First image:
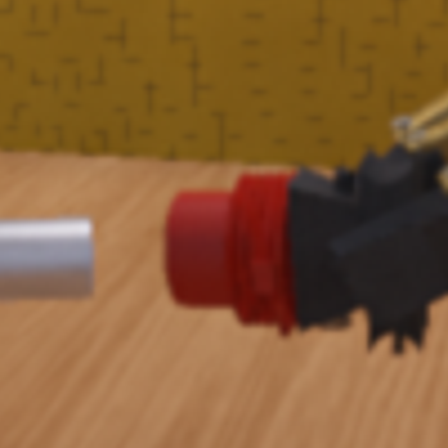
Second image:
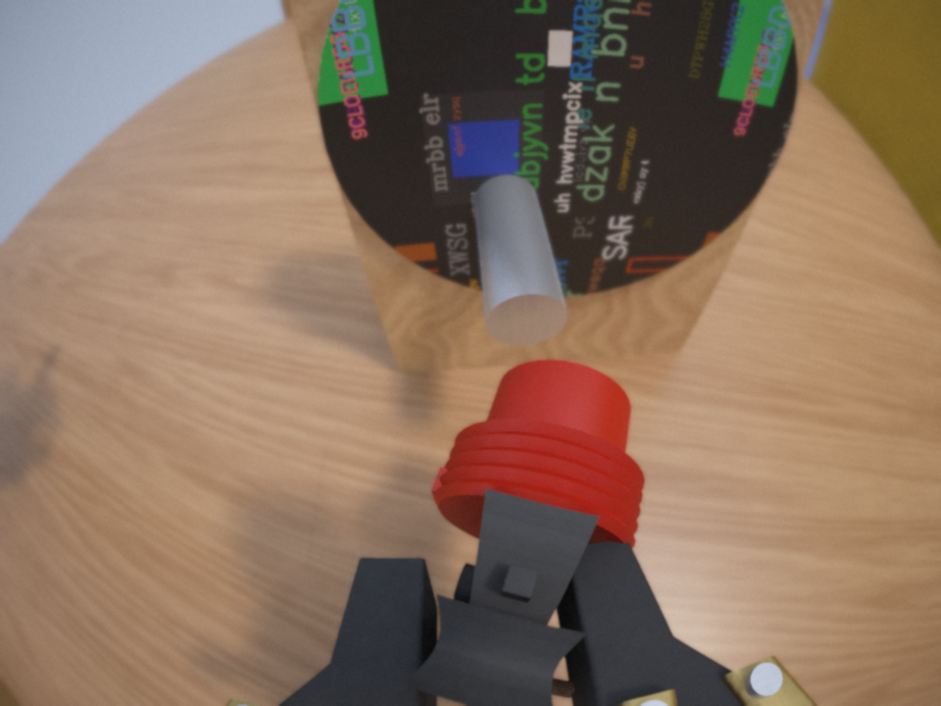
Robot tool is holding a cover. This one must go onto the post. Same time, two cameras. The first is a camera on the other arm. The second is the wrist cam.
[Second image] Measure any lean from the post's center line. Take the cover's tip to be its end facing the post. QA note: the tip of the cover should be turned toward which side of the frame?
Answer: Left
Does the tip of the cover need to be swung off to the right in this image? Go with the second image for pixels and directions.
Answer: No.
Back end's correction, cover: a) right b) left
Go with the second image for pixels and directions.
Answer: a
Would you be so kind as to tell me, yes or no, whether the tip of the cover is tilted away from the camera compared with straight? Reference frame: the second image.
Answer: Yes
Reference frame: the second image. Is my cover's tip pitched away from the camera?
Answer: Yes.
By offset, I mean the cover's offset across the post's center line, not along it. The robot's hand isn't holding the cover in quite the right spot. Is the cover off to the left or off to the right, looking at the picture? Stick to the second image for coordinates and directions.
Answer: It's off to the right.
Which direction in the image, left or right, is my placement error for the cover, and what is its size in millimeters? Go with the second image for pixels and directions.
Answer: Right, 4.6 mm
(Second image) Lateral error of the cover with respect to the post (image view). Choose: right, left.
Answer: Right
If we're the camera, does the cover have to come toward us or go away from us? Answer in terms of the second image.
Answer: toward us
